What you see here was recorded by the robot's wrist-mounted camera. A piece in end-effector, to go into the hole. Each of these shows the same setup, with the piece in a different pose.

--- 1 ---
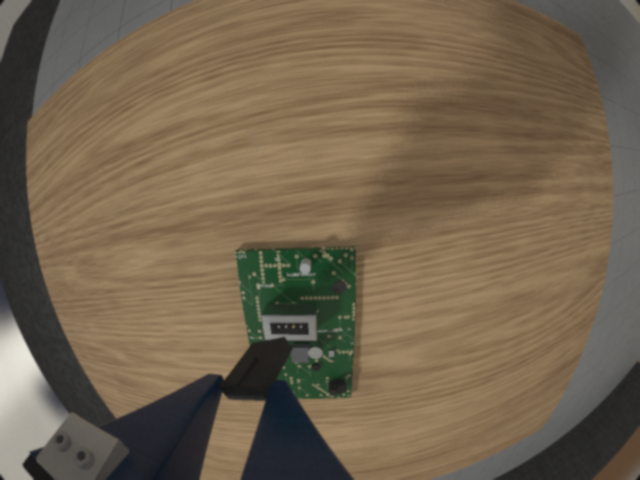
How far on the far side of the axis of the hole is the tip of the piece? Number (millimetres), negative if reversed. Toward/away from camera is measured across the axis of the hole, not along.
-0.3
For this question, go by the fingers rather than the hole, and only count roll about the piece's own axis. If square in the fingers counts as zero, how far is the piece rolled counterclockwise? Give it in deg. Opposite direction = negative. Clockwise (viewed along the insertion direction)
26
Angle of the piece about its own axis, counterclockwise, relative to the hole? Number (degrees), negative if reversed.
25
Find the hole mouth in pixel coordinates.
(289, 328)

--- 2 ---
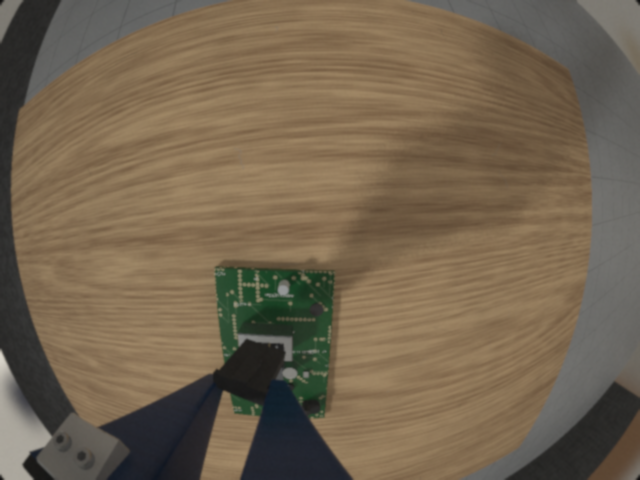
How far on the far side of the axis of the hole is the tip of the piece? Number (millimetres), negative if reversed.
-4.7
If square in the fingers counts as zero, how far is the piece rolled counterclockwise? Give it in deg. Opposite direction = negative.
-15
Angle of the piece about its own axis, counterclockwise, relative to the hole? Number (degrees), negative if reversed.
-10
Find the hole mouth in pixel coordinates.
(264, 348)
